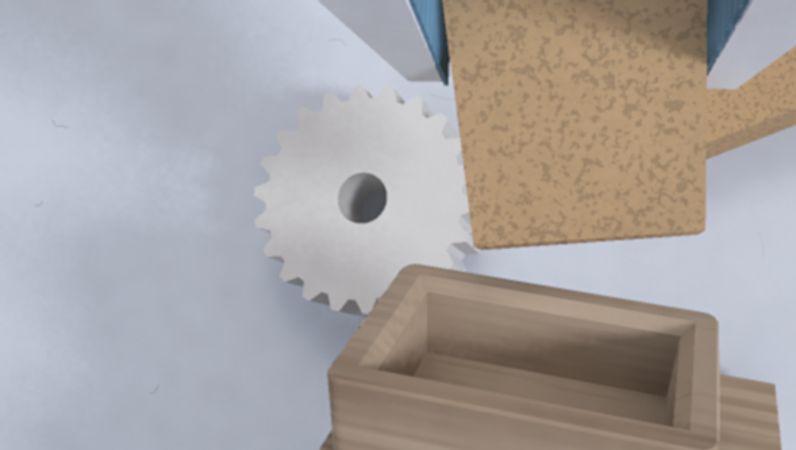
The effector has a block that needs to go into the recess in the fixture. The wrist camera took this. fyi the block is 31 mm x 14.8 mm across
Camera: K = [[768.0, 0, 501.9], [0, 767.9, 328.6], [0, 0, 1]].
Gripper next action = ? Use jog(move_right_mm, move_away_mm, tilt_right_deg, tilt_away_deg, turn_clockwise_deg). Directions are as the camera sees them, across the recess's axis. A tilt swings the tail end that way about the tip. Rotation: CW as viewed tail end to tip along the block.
jog(-4.9, -18.1, 10, -8, 9)
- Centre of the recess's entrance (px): (537,342)
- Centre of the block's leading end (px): (587,228)
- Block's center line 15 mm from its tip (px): (580,121)
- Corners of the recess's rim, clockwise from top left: (427,281), (682,325), (675,418), (375,360)
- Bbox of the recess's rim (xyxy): [375, 281, 682, 418]
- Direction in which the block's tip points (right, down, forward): [0.10, 0.90, 0.41]
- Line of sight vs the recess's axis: 55.7 degrees
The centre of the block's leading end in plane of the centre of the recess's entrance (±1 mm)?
No
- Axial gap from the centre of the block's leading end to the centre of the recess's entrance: 0.0083 m
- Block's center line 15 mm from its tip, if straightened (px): (600,125)
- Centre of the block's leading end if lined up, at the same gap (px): (543,287)
